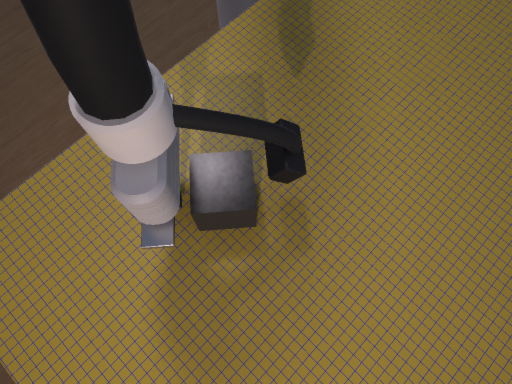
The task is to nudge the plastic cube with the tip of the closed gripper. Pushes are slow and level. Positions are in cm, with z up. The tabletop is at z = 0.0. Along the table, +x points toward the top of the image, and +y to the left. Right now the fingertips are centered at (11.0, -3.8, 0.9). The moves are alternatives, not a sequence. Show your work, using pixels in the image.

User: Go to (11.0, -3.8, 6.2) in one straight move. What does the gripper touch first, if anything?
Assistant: Path of the gripper's tip: (179, 202) to (167, 181)
Height above the table: 0.9 cm to 6.2 cm
Nothing is in the way.
Answer: Nothing

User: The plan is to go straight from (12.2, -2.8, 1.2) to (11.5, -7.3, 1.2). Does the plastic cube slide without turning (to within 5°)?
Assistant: Center of mass: (224, 192)
Path: (170, 189) to (215, 196)
The line of the push goes through the center of mass.
That leaves almost no lever to turn it.
Answer: Yes.

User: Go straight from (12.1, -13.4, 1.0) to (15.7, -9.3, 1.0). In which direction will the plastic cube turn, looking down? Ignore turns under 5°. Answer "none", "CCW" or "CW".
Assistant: Center of mass: (224, 192)
Path: (277, 191) to (236, 158)
Looking along the push, its line passes 3.9 cm right of the center of mass.
Pushing on the right turns it counterclockwise.
Answer: CCW

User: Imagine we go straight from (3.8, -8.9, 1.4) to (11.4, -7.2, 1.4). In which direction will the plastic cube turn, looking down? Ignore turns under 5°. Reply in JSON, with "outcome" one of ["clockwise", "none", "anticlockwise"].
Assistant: Center of mass: (224, 192)
Path: (229, 275) to (214, 196)
Looking along the push, its line passes 1.1 cm left of the center of mass.
Pushing on the left turns it clockwise.
Answer: {"outcome": "clockwise"}

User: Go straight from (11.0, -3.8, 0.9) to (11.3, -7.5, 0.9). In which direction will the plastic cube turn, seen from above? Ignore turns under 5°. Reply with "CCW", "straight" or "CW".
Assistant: Center of mass: (224, 192)
Path: (179, 202) to (217, 199)
The line of the push goes through the center of mass.
That leaves almost no lever to turn it.
Answer: straight
